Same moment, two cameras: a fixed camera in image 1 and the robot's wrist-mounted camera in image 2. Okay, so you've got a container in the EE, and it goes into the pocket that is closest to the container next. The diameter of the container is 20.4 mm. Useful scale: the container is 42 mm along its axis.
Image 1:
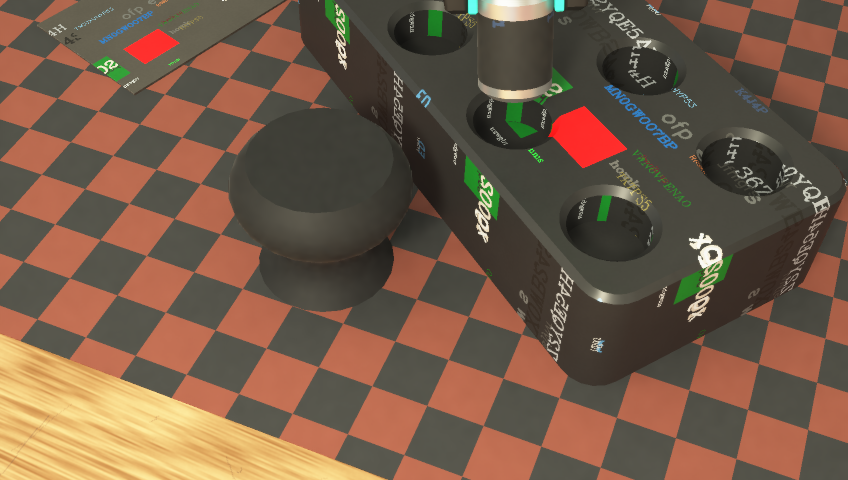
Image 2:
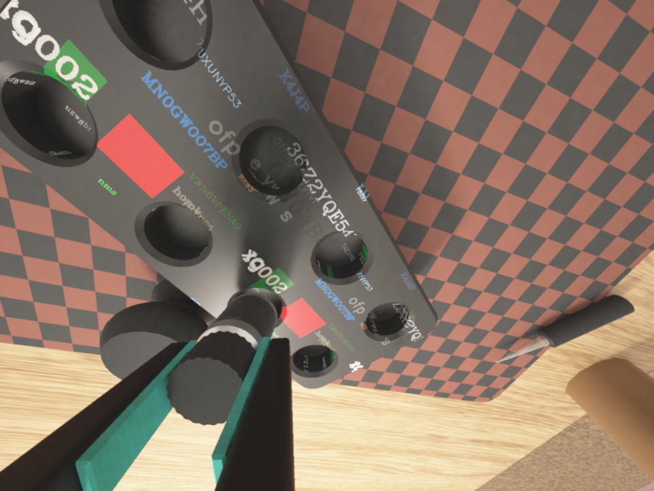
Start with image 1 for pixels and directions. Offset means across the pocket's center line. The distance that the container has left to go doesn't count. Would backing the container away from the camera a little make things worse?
Yes
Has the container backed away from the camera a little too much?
Yes
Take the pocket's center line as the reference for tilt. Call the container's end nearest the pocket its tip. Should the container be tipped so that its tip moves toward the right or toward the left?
Its tip should move toward the left.
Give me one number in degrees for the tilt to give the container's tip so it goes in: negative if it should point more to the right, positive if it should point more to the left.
+6°
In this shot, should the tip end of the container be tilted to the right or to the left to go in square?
It should be tilted to the left.
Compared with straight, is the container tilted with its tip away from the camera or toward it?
It's tilted with its tip toward the camera.
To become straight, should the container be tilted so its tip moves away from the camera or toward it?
It should be tilted so its tip moves away from the camera.
